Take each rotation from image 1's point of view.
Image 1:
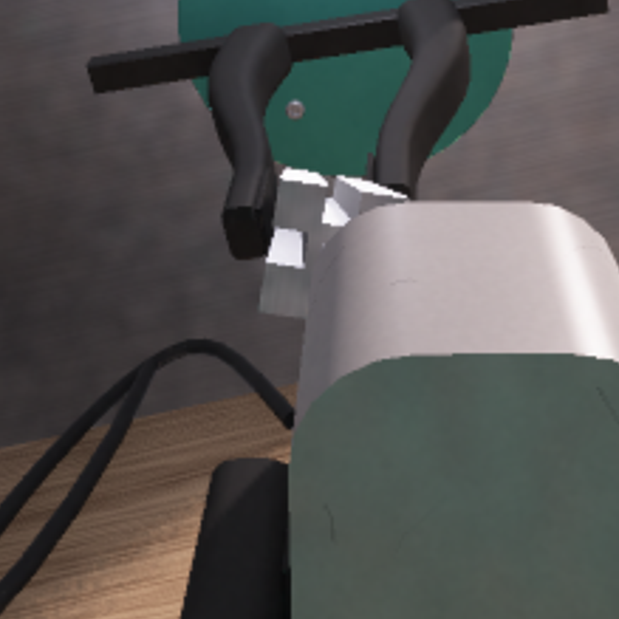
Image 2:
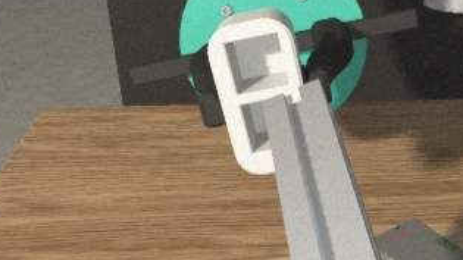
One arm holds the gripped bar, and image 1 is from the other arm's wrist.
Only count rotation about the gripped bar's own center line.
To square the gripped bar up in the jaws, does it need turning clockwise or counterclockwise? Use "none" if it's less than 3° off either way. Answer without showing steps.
Counterclockwise
